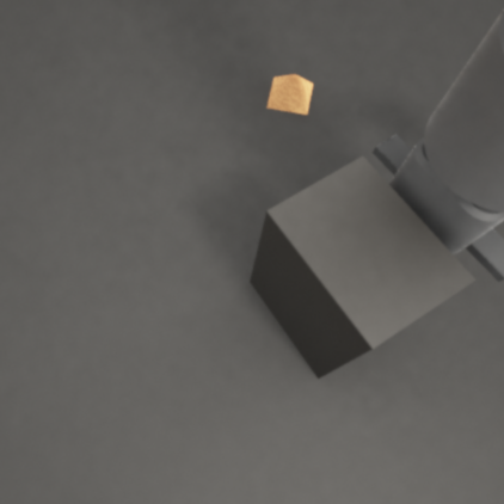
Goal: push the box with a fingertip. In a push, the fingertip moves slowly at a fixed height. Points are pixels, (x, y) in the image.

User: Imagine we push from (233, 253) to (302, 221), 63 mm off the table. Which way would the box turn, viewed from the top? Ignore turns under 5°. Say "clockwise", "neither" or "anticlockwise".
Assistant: clockwise
